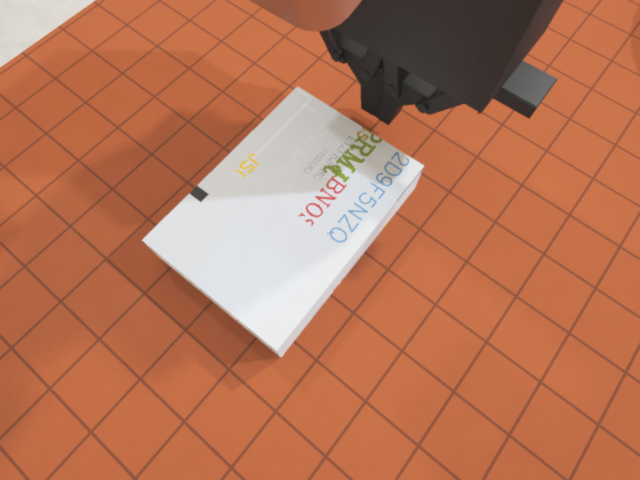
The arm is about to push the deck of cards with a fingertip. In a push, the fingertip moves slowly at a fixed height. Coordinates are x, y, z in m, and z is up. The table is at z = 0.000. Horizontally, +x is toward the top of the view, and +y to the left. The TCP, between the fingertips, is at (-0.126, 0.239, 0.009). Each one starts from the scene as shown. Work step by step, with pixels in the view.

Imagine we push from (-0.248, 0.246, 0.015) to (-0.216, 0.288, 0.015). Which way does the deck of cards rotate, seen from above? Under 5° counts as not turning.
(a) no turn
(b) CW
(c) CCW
Center of mass: (289, 212)
Path: (379, 386) to (264, 295)
Looking along the push, its line passes 0.034 m left of the center of mass.
Pushing on the left turns it clockwise.
Answer: b

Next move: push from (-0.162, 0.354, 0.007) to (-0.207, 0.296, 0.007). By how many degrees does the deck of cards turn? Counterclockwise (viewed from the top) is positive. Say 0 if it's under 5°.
Center of mass: (289, 212)
Path: (121, 181) to (246, 279)
Looking along the push, its line passes 0.033 m right of the center of mass.
Pushing on the right turns it counterclockwise.
Answer: 43

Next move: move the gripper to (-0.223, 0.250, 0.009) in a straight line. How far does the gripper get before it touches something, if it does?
Path of the gripper's tip: (380, 110) to (365, 318)
Height above the table: 0.009 m to 0.009 m
After 0.016 m, a finger hits the deck of cards at (399, 151).
Answer: About 0.016 m

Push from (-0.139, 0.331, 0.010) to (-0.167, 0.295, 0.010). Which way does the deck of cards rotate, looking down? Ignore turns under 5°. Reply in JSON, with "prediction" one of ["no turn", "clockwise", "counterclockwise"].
Center of mass: (289, 212)
Path: (177, 132) to (254, 188)
Looking along the push, its line passes 0.001 m right of the center of mass.
That leaves almost no lever to turn it.
Answer: {"prediction": "no turn"}

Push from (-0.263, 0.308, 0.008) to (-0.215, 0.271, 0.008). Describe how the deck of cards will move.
Center of mass: (289, 212)
Path: (200, 434) to (309, 298)
Looking along the push, its line passes 0.029 m right of the center of mass.
Pushing on the right turns it counterclockwise.
Answer: It slides, and turns counterclockwise by about 10° (seen from above).

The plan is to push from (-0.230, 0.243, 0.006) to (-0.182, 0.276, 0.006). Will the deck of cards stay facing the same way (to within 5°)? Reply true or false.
Center of mass: (289, 212)
Path: (382, 339) to (297, 222)
The line of the push goes through the center of mass.
That leaves almost no lever to turn it.
Answer: true

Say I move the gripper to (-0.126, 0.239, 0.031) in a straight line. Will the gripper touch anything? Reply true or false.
Path of the gripper's tip: (380, 110) to (387, 75)
Height above the table: 0.009 m to 0.031 m
Nothing is in the way.
Answer: false

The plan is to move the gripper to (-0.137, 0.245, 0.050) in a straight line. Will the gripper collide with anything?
Path of the gripper's tip: (380, 110) to (378, 63)
Height above the table: 0.009 m to 0.050 m
Nothing is in the way.
Answer: No
